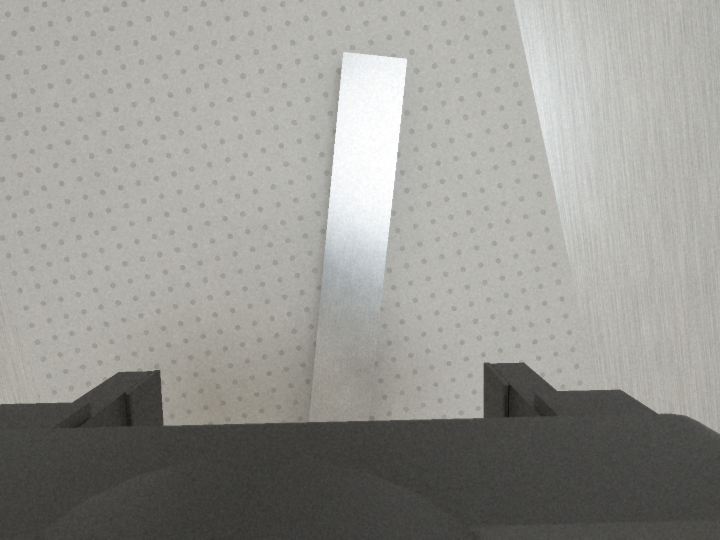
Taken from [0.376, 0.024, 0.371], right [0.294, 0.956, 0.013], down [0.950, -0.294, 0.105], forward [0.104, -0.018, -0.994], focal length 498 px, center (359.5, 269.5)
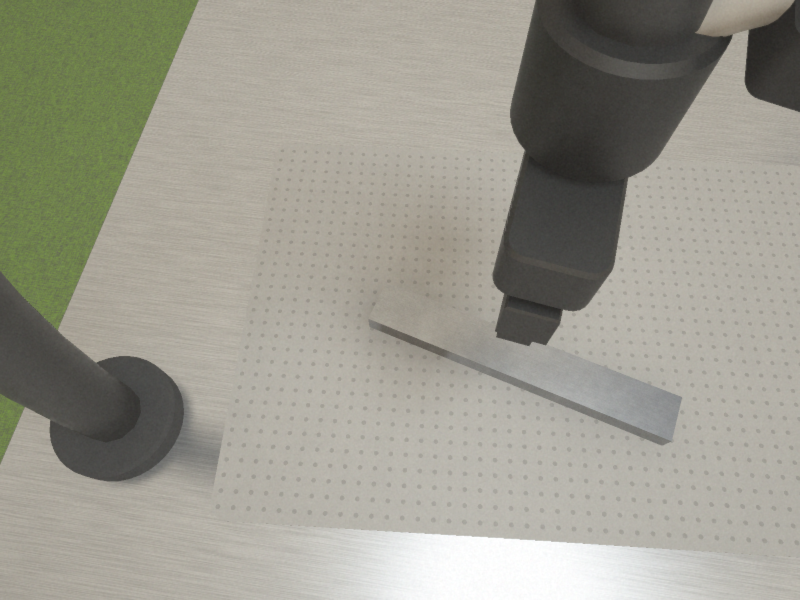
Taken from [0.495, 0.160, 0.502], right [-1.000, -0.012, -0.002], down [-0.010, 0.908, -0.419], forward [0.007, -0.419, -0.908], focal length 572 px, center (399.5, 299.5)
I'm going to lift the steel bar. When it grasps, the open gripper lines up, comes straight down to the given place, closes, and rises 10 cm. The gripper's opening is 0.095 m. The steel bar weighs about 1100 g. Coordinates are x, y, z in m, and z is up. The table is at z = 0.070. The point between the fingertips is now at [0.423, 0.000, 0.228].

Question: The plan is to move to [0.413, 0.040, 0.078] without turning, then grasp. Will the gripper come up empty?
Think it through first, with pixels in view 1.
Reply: Open fingertips: [317, 271] and [477, 268]
Their height above the table: 0.008 m
Way in: clear.
The fingers overlap it by 0.009 m from their tips.
Width at the pads: 0.035 m
Once gripped, the pads press on it head-on.
Weight: about 1100 g
Center of mass: [353, 269], 0.001 m horizontally from the middle of where it's gripped
The pads can hold that.
Answer: No
